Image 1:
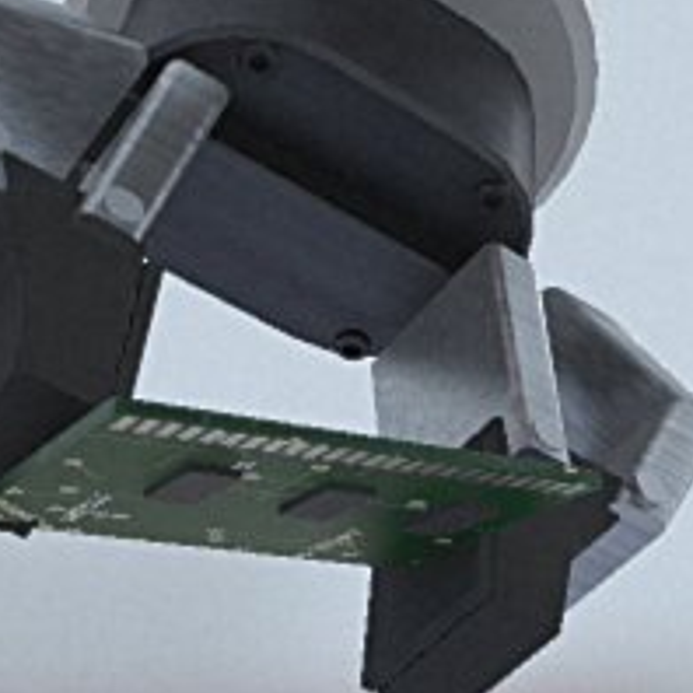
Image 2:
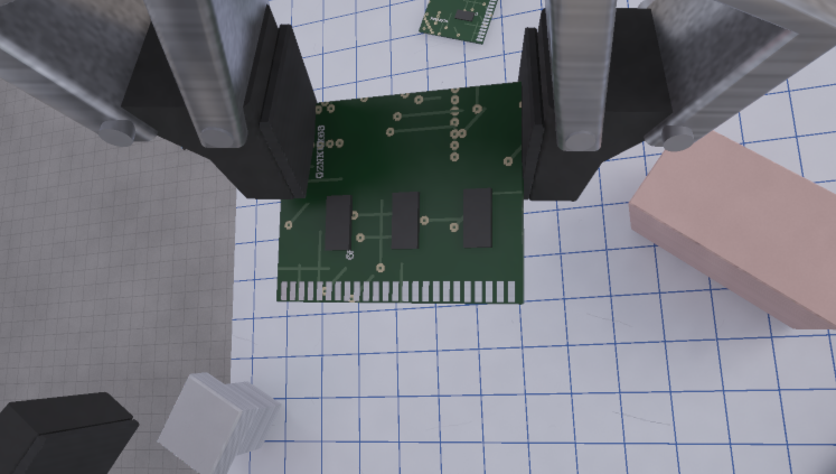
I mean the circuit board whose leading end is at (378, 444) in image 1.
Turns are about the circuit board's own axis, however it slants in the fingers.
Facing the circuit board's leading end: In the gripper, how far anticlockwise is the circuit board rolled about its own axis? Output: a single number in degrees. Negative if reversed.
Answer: +18
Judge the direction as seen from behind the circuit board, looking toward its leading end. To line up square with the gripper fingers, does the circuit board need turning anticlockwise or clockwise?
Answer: Anticlockwise
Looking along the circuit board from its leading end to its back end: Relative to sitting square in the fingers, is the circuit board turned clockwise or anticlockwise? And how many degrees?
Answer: 18° anticlockwise
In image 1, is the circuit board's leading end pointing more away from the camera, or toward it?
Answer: Toward
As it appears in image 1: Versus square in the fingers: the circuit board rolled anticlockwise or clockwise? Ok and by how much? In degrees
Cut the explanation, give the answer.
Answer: 18° anticlockwise
